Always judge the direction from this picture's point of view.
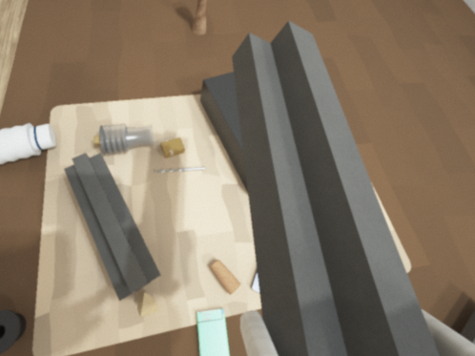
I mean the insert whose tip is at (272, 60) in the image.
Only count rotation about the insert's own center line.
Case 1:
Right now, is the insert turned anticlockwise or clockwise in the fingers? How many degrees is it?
25° clockwise
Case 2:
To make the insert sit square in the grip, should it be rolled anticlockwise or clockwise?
anticlockwise
